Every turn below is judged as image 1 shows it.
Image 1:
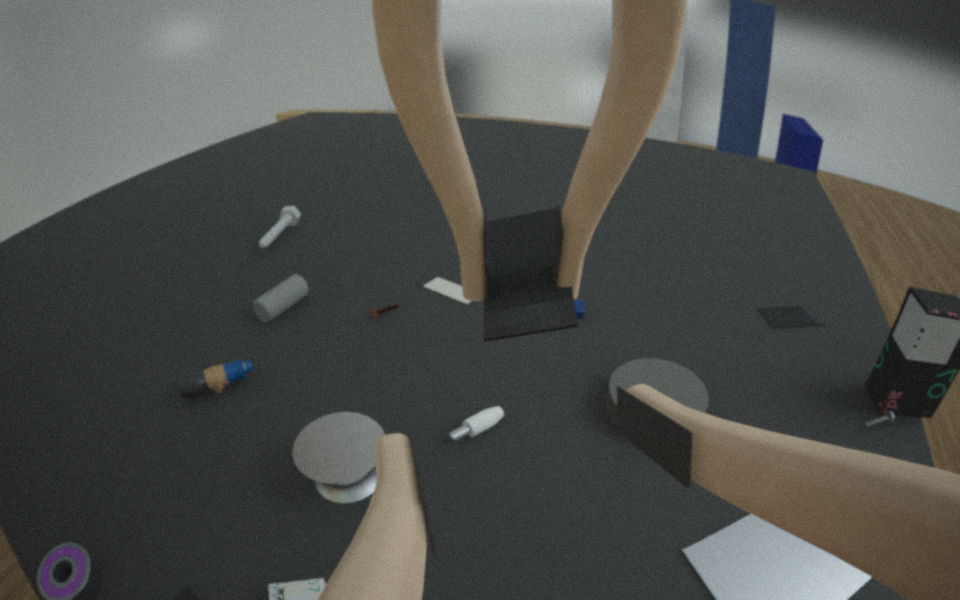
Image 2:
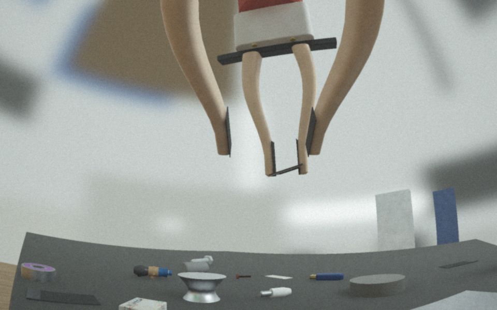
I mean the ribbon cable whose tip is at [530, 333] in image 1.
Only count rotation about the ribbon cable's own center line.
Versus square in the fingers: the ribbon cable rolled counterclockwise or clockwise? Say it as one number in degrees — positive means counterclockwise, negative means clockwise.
+14
